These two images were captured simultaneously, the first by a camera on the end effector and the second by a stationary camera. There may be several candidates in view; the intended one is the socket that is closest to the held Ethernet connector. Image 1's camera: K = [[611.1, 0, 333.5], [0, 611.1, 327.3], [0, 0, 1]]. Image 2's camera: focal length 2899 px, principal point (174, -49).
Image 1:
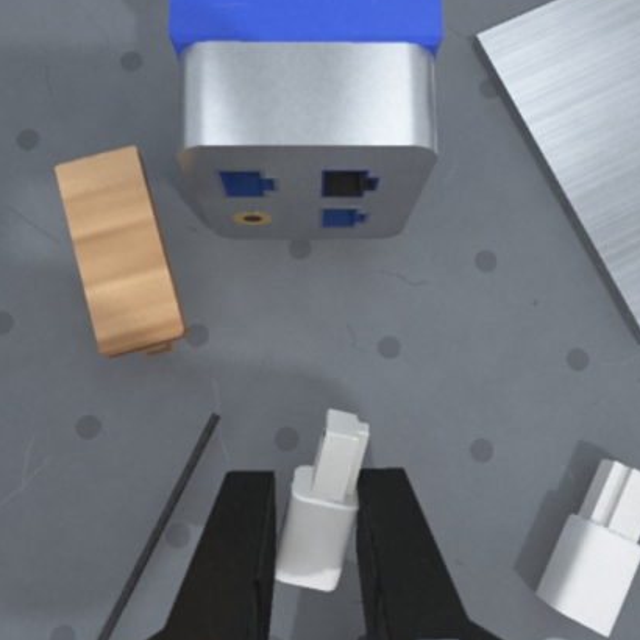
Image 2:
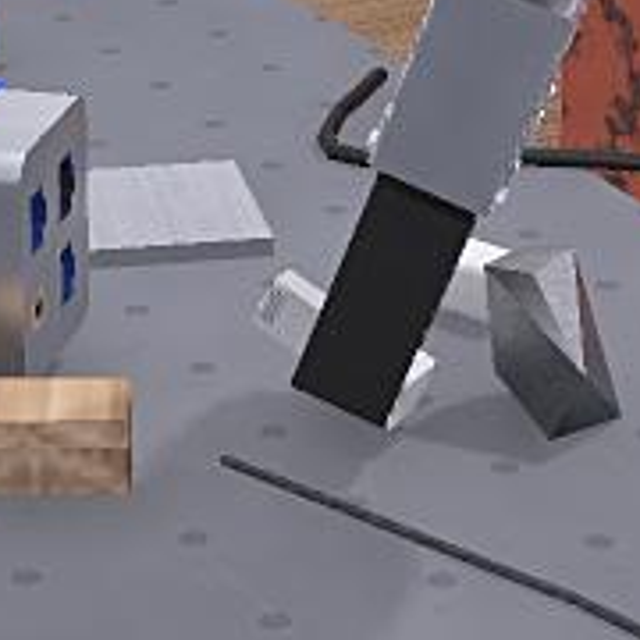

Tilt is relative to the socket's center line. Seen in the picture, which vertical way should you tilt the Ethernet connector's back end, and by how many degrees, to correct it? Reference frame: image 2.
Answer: Up, 28.7°

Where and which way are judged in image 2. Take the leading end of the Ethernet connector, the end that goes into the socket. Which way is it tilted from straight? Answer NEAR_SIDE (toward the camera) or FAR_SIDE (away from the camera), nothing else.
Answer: FAR_SIDE

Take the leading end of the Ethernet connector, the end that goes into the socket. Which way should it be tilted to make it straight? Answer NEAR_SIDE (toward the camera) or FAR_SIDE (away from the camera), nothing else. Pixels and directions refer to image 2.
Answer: NEAR_SIDE

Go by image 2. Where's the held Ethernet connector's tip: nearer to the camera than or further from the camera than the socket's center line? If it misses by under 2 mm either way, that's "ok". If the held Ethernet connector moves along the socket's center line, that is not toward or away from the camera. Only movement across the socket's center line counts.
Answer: ok
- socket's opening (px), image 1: (339, 218)
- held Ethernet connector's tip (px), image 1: (343, 423)
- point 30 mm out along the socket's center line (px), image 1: (341, 355)
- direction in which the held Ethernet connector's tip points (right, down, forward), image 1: [0.23, -0.93, -0.28]
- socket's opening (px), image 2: (66, 274)
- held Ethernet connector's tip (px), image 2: (271, 295)
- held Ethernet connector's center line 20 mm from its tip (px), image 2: (349, 351)
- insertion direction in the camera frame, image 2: [-0.96, -0.07, 0.26]
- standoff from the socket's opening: 44.1 mm
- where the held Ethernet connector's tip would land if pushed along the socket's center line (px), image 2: (66, 274)
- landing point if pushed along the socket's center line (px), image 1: (339, 218)

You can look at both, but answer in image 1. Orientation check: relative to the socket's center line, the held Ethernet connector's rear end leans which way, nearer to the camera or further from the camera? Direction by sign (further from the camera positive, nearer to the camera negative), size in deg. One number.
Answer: 25.3
